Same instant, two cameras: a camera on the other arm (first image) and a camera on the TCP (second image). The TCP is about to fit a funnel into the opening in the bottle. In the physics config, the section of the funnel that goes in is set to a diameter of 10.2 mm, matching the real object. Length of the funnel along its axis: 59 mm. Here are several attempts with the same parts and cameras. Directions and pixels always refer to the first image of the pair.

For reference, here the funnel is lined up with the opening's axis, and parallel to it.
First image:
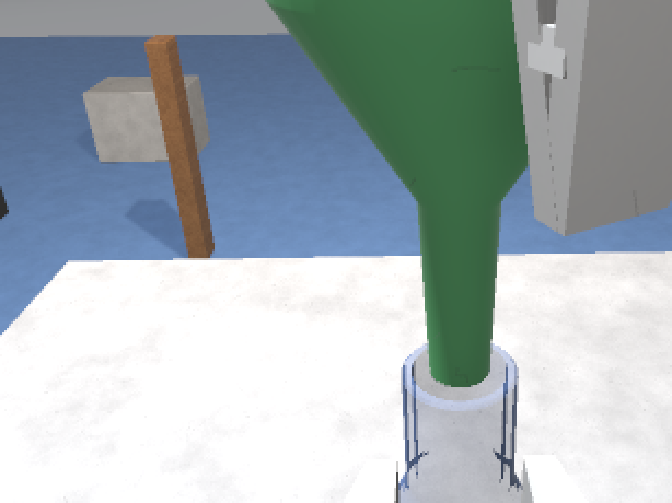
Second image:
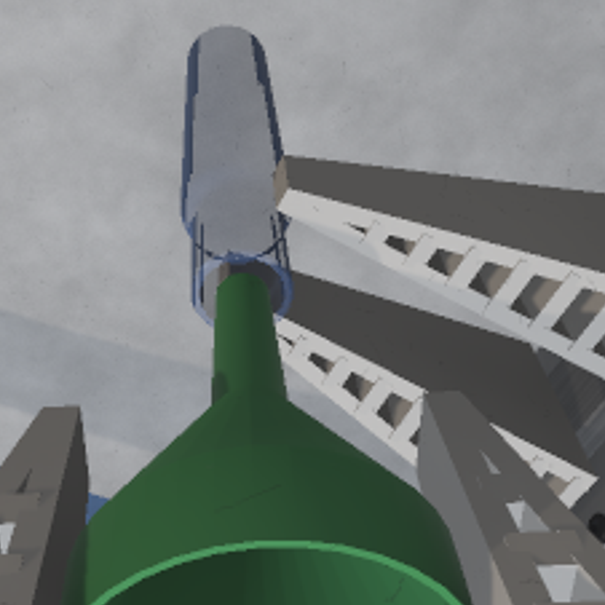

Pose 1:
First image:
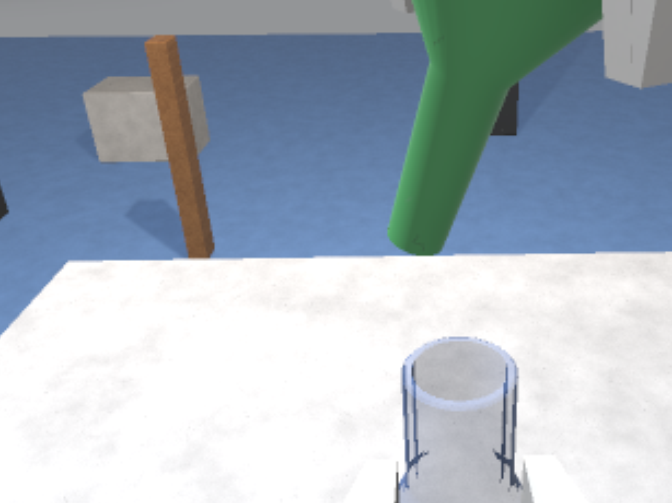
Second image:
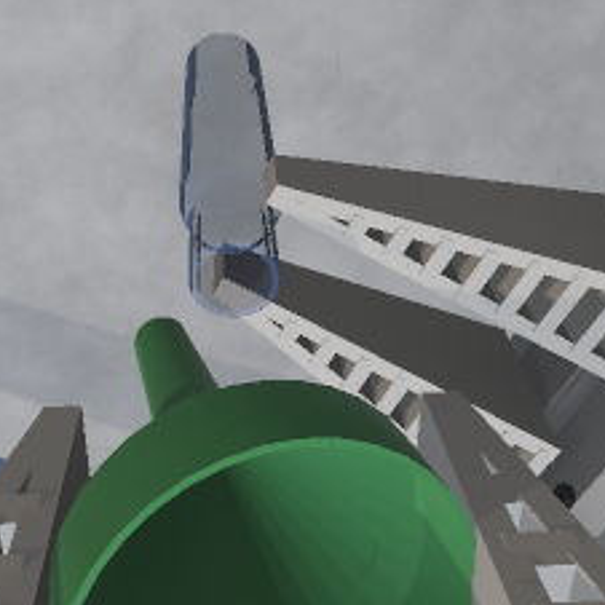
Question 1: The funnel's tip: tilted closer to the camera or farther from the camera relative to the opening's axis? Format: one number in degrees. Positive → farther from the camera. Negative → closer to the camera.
7
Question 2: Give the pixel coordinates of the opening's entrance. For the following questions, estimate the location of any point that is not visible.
x=459, y=368
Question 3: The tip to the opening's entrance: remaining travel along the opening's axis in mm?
14.7 mm

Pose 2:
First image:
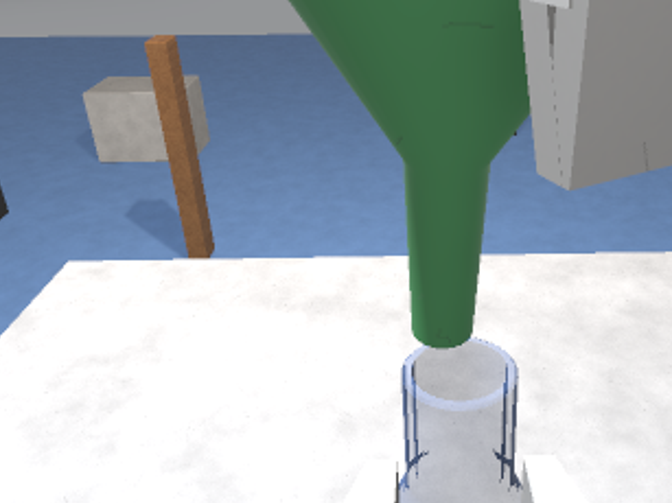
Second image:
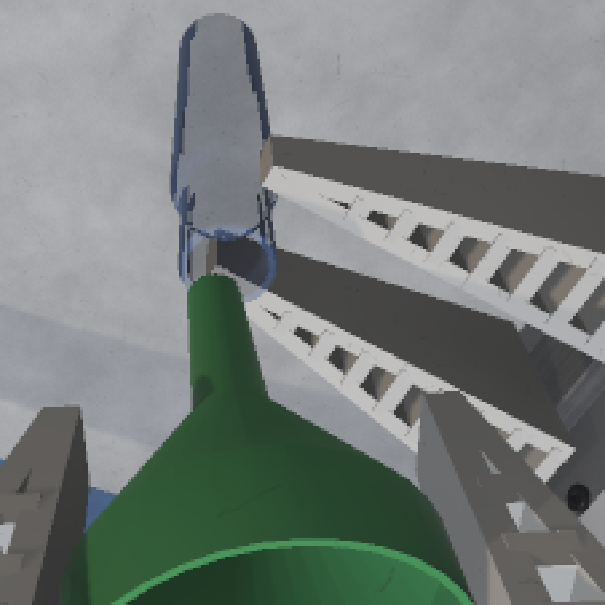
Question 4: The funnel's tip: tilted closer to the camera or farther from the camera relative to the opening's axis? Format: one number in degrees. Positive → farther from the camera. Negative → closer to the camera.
4
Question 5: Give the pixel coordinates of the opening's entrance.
x=459, y=368
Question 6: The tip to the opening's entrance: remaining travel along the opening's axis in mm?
5.6 mm

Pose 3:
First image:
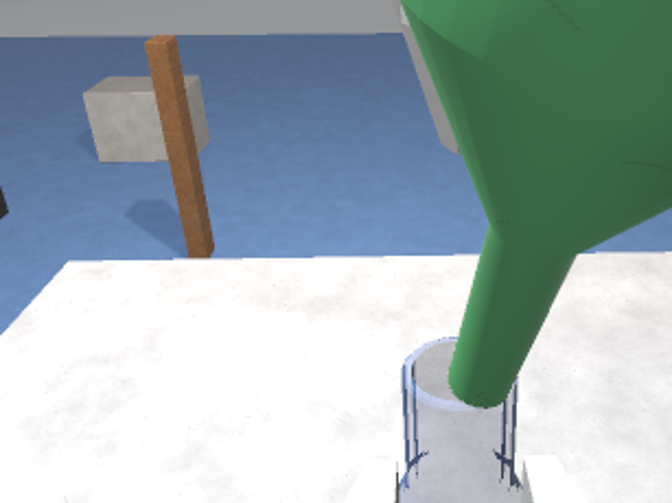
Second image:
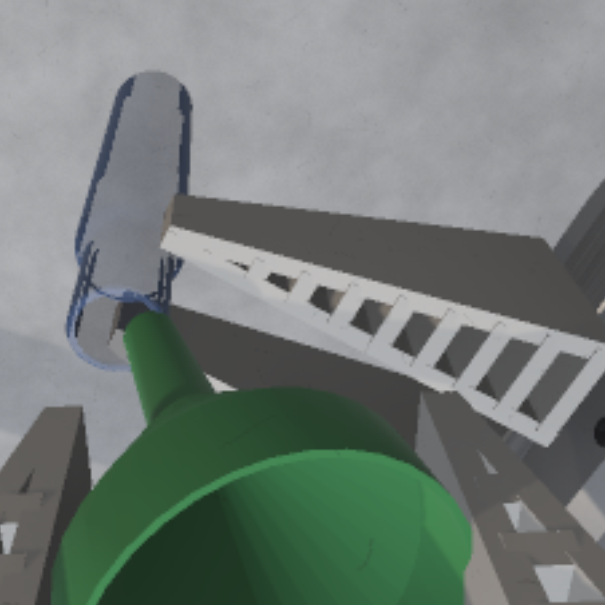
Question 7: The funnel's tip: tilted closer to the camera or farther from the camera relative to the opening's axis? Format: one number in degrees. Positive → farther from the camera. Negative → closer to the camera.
10
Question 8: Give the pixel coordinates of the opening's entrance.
x=459, y=368
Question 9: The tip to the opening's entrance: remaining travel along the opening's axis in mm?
1.3 mm

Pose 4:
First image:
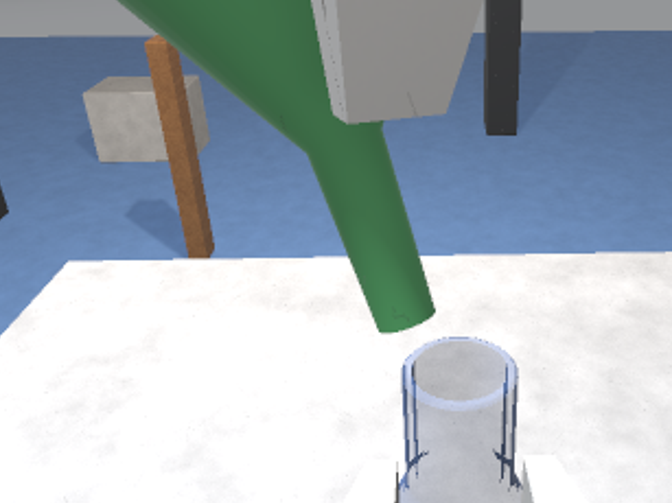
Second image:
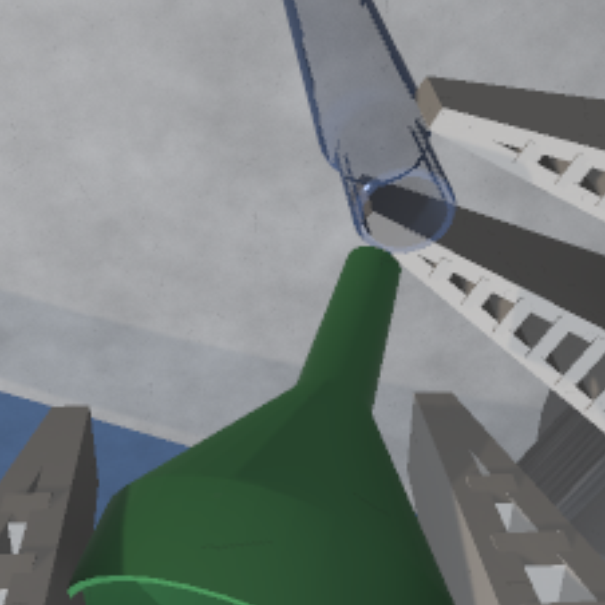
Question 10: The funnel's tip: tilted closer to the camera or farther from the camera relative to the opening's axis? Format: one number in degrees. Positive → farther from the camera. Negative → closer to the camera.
-16
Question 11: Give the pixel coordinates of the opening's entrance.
x=459, y=368
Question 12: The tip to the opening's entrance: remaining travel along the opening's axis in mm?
6.3 mm

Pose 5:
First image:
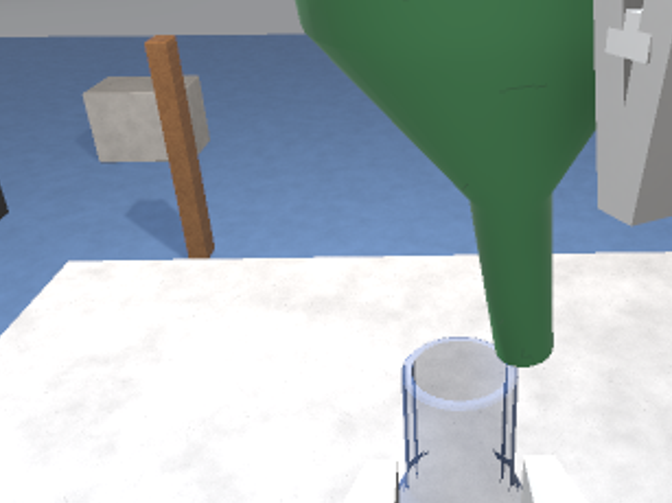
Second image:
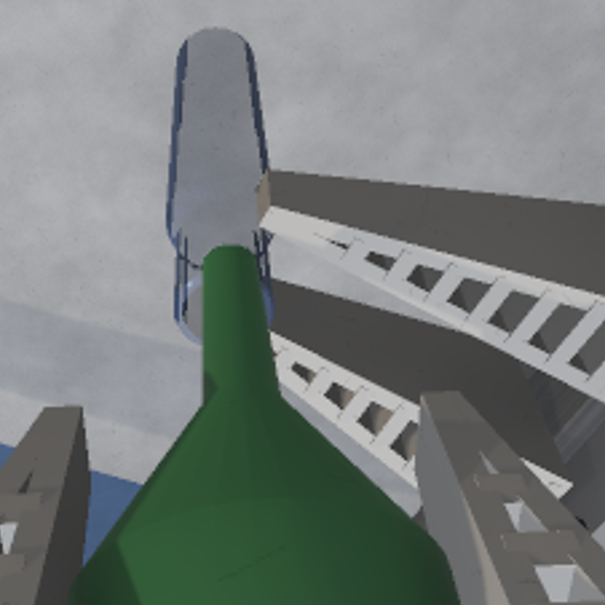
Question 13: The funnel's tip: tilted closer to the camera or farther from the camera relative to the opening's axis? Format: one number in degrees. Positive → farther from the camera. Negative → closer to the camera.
6
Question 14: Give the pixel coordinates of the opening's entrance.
x=459, y=368
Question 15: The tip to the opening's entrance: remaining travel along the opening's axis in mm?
0.8 mm
